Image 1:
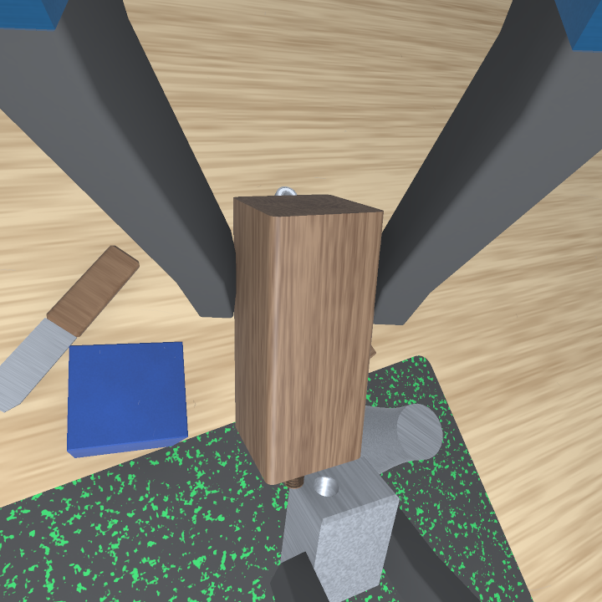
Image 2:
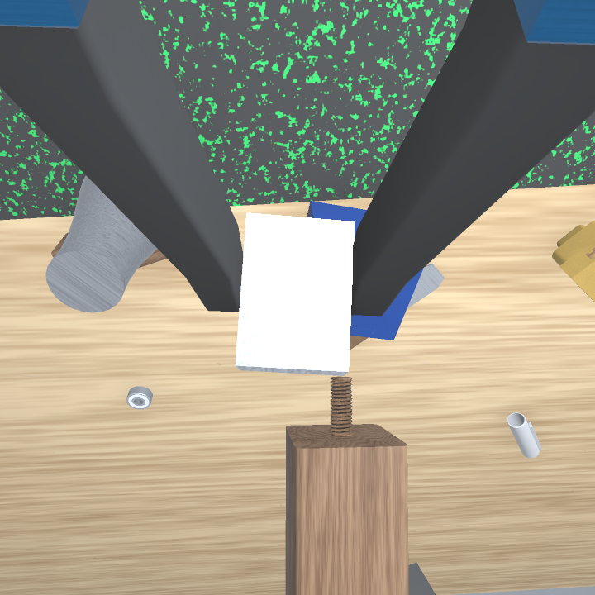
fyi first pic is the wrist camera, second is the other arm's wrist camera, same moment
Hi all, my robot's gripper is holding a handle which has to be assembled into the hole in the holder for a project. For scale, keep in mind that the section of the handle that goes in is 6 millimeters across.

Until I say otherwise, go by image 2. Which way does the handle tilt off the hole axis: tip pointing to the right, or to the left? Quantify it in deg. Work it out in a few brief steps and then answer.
Tip at [341, 377]
50 mm back along its center line: [341, 575]
If it were straight, that would be at [332, 580]
The difference has a component of 9.4 px to the right
At about 3.98 px/mm, that's 9.4 / 3.98 = 2.4 mm
Its tail end leans asin(2.4 / 50) = 3° that way, so its tip points to the left
=> left, 3°

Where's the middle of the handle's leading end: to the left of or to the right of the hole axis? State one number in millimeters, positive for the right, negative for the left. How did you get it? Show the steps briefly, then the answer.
Tip at [341, 377], hole at [310, 372]
Gap along the axis ≈ 0.9 mm
Pushed straight in, it lands at [341, 374]
Its miss has a component of 30.7 px to the right
Scale that way ≈ 3.85 px/mm
Offset = 30.7 / 3.85 = 8.0 mm
=> 8.0

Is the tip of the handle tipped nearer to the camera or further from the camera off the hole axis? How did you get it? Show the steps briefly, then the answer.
Tip at [341, 377]
50 mm back along its center line: [341, 575]
If it were straight, that would be at [332, 580]
The difference has a component of 5.0 px further from the camera
At about 1.88 px/mm, that's 5.0 / 1.88 = 2.7 mm
Its tail end leans asin(2.7 / 50) = 3° that way, so its tip points nearer to the camera
=> nearer

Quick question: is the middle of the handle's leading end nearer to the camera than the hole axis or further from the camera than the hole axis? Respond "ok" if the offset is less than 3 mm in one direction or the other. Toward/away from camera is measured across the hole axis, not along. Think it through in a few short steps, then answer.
Image 2: tip at [341, 377], hole at [310, 372]
Image 1: tip at [293, 481], hole at [326, 486]
Let g be the gap along the axis, d the offset away from image 2's camera, and s the offset to the right in image 2
s ≈ 8.0 mm
In image 2 it looks 0.7 mm out along the axis: 1.0 g - 0.03 d = 0.7
In image 1 it looks -9.3 mm across the axis (right is positive): -0.71 d - 0.71 s = -9.3
Solving: g = 0.9 mm, d = 5.1 mm
=> further

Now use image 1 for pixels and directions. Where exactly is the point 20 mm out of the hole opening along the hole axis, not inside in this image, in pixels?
[335, 429]

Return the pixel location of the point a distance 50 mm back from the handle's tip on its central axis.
[300, 323]

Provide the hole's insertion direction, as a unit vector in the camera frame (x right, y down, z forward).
[-0.11, 0.92, 0.37]

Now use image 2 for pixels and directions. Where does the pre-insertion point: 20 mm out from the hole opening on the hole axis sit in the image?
[306, 454]

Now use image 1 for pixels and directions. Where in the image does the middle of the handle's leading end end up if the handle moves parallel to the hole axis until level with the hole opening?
[293, 484]

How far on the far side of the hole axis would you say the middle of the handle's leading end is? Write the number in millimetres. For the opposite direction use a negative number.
-1.5

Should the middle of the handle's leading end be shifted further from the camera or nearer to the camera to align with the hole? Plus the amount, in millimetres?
further, 1.5 mm
